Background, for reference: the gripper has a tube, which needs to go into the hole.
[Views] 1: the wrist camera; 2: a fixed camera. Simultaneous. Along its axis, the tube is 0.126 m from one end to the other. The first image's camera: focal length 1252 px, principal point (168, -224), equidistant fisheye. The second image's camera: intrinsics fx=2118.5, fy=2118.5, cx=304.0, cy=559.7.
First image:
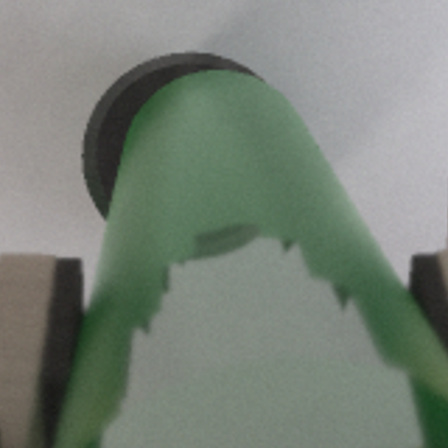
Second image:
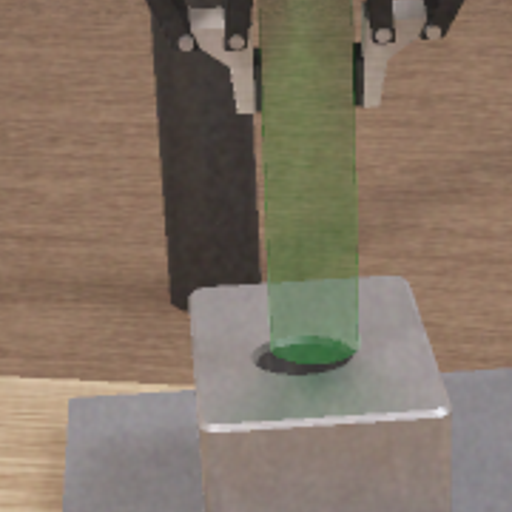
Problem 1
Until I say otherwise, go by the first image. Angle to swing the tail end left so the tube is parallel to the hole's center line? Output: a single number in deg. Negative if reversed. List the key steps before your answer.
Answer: Tip at (217, 161)
50 mm back along its center line: (231, 246)
If it were straight, that would be at (224, 253)
The difference has a component of 6.6 px right
At about 8.82 px/mm, that's 6.6 / 8.82 = 0.7 mm
Its tail end leans asin(0.7 / 50) = 1° that way, so its tip points left
So: +1
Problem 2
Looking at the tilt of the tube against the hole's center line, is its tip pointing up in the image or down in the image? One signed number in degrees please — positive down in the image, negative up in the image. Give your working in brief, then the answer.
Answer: Tip at (217, 161)
50 mm back along its center line: (231, 246)
If it were straight, that would be at (224, 253)
The difference has a component of 7.1 px up in the image
At about 8.26 px/mm, that's 7.1 / 8.26 = 0.9 mm
Its tail end leans asin(0.9 / 50) = 1° that way, so its tip points down in the image
So: +1
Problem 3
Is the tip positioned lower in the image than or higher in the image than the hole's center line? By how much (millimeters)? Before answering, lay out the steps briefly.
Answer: Tip at (217, 161), hole at (190, 158)
Gap along the axis ≈ 1.5 mm
Pushed straight in, it lands at (217, 159)
Its miss has a component of 1.1 px down in the image
Scale that way ≈ 6.26 px/mm
Offset = 1.1 / 6.26 = 0.2 mm
So: 0.2 mm lower
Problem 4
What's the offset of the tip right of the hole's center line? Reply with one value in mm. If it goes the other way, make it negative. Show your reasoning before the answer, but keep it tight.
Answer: Tip at (217, 161), hole at (190, 158)
Gap along the axis ≈ 1.5 mm
Pushed straight in, it lands at (217, 159)
Its miss has a component of 27.0 px right
Scale that way ≈ 6.51 px/mm
Offset = 27.0 / 6.51 = 4.1 mm
So: +4.1
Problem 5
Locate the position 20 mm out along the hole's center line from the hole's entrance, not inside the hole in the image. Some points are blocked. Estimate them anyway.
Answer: (189, 188)
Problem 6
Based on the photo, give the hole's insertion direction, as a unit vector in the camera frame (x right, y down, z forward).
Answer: [0.02, 0.09, 1.00]
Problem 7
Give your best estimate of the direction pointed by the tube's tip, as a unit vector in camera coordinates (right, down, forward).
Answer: [0.01, 0.11, 0.99]
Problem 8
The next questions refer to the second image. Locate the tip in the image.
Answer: (314, 349)
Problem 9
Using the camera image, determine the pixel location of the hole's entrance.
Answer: (302, 355)
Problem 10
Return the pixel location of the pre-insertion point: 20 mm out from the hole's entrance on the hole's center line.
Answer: (299, 296)
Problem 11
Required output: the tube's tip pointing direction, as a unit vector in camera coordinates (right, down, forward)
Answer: [0.03, 0.89, 0.45]
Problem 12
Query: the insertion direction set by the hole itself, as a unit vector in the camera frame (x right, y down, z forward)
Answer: [0.04, 0.88, 0.46]
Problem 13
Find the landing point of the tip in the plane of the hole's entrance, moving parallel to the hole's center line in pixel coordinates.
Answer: (315, 354)
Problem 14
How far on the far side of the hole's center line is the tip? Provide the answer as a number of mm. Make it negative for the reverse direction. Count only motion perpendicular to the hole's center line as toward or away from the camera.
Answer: +0.1
